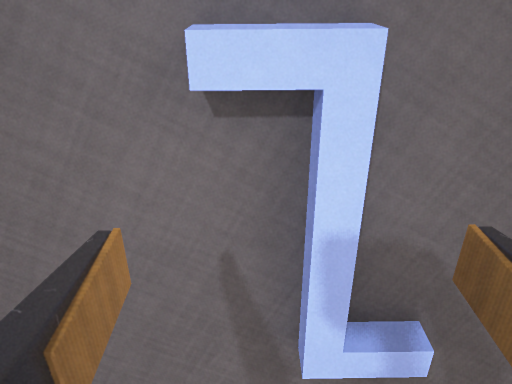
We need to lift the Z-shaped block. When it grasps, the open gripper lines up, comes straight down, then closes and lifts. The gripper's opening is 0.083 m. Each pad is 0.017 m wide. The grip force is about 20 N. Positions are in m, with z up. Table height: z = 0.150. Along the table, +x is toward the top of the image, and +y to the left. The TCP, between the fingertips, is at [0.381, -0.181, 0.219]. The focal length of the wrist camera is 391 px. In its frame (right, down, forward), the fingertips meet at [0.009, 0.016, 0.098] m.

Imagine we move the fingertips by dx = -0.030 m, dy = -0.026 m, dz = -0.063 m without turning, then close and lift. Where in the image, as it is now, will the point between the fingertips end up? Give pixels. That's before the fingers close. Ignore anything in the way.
[336, 219]

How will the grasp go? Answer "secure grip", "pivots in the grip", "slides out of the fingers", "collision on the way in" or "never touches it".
secure grip
